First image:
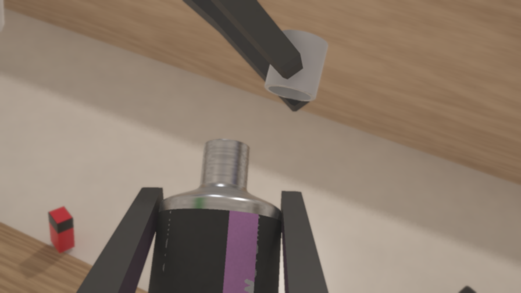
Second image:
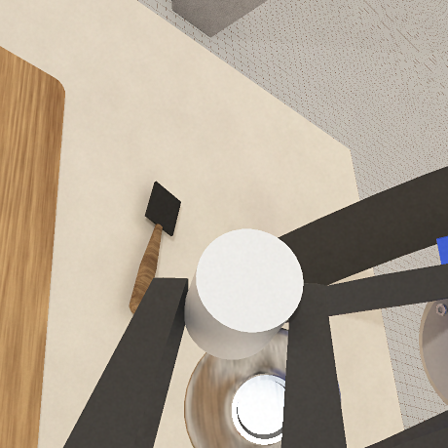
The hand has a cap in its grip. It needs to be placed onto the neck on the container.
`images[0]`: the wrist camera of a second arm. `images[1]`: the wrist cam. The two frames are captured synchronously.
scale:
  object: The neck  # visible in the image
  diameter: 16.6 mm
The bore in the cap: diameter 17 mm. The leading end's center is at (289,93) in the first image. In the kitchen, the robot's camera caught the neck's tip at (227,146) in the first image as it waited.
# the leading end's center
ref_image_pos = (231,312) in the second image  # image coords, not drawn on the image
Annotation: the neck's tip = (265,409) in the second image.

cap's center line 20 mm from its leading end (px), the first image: (301,44)
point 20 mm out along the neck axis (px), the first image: (231,95)
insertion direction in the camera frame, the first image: [-0.06, 0.95, -0.30]
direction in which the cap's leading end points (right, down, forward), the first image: [-0.24, 0.97, -0.09]
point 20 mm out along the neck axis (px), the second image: (267,413)
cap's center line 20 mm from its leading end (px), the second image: (249,281)
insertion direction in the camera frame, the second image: [-0.11, 0.22, 0.97]
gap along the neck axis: 24.2 mm
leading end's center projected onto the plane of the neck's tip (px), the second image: (233,320)
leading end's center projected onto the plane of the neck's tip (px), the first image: (286,153)
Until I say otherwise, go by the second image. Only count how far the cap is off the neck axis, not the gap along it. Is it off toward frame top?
Yes
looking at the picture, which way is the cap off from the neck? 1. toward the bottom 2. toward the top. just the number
2
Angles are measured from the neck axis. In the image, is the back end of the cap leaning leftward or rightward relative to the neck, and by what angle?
Rightward, 10°
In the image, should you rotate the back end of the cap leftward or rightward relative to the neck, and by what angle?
Leftward, 10°
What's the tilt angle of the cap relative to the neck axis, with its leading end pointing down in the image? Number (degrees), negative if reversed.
12
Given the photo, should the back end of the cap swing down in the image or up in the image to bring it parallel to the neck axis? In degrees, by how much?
down, 12°
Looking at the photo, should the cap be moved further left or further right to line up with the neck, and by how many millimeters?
Further right, 8.1 mm
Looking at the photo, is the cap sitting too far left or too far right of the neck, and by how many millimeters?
Too far left, 8.1 mm
